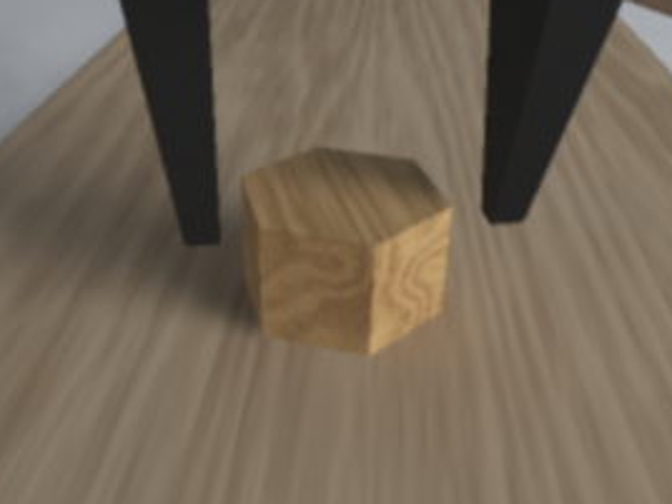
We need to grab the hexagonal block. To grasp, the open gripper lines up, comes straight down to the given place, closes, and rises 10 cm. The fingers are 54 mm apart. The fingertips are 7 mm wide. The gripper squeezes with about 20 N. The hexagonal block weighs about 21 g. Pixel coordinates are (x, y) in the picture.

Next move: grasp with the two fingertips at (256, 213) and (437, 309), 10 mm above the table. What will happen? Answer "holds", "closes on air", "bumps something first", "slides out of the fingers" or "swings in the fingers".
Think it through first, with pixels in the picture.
Way in: clear.
The fingers overlap it by 16 mm from their tips.
Width at the pads: 38 mm
Once gripped, the pads press on it head-on.
Weight: about 21 g
Center of mass: (341, 243), 1 mm horizontally from the middle of where it's gripped
The pads can hold that.
Answer: holds
